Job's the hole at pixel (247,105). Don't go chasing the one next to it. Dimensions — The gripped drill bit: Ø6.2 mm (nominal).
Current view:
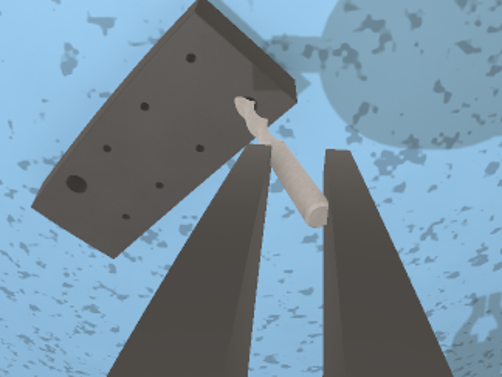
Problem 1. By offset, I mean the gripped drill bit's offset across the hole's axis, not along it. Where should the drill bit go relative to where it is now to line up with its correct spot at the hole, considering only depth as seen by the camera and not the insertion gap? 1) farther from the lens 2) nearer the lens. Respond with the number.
1
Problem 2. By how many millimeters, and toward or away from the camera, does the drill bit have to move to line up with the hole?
10.1 mm away from the camera.
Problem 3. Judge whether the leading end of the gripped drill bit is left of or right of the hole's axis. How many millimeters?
1.6 mm left
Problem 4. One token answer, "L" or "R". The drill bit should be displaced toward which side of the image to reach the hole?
R
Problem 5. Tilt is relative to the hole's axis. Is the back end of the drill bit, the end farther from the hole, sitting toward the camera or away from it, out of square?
Toward the camera
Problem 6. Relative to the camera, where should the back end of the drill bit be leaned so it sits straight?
Away from the camera
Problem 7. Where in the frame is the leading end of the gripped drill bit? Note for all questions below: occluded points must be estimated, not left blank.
(243, 101)
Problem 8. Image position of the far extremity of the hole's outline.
(247, 114)
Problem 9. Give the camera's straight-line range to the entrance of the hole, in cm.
16.4 cm
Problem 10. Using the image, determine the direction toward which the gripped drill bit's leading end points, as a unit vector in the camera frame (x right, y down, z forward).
[-0.36, -0.39, 0.85]
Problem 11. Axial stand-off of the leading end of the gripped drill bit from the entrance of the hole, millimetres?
14.3 mm
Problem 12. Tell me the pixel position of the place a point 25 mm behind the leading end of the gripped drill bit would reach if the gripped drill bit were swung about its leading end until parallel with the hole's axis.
(239, 148)
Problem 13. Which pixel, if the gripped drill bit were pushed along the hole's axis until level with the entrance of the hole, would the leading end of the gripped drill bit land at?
(244, 81)
